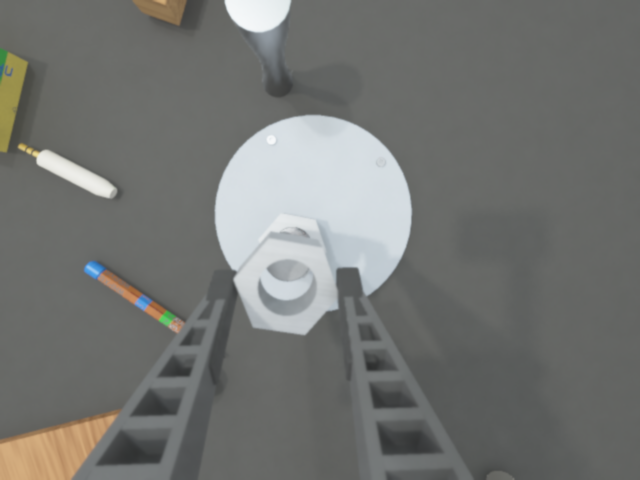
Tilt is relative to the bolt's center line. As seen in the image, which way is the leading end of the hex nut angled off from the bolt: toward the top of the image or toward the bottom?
top
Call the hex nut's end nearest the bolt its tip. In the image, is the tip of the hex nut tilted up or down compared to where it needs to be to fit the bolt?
up
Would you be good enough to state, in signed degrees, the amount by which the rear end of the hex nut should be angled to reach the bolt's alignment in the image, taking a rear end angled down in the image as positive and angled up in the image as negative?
-5°
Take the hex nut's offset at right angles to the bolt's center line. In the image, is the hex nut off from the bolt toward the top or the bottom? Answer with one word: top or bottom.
bottom
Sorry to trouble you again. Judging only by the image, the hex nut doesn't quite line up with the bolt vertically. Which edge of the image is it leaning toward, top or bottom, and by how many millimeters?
Bottom, 6 mm
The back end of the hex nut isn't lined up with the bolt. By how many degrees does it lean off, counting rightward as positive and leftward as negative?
+4°
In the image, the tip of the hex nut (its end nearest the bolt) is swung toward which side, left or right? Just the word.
left
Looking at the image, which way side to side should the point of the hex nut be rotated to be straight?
Right
